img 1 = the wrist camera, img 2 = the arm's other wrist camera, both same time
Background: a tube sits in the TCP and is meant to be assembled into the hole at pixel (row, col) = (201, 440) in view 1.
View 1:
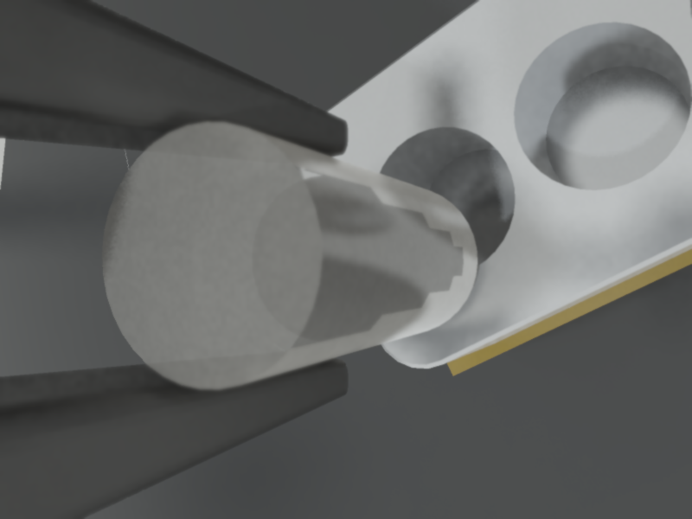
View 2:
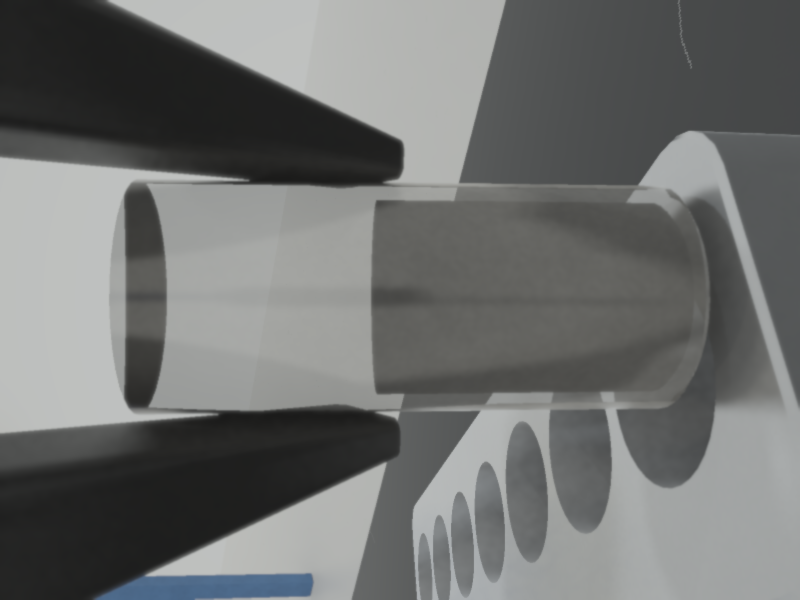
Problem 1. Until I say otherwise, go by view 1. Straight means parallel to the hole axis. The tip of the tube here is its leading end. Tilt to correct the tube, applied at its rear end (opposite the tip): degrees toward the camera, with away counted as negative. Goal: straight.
-3°
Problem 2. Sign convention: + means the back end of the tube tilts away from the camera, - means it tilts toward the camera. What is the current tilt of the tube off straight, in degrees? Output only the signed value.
-3
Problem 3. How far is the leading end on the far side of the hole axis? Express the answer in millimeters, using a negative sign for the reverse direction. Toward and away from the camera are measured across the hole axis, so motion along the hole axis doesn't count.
4.0
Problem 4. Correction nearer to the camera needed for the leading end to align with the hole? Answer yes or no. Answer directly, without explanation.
Yes
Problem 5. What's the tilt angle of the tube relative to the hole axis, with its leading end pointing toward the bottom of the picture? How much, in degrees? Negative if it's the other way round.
1
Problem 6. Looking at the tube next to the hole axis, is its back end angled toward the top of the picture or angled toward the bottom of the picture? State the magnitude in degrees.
Up, 1 degree
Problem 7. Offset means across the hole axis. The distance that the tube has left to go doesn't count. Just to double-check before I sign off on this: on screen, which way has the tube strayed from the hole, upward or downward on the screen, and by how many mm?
Downward, 10.7 mm
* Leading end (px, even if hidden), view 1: x=406, y=260
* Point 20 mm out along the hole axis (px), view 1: x=393, y=191
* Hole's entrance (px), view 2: x=657, y=379
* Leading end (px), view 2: x=661, y=297
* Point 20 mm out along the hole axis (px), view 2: x=497, y=380
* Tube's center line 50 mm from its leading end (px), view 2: x=217, y=296
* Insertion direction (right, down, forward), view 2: [0.99, 0.01, 0.14]
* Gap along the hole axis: 2.3 mm
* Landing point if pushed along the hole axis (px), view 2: x=680, y=297
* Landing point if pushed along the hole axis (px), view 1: x=411, y=260
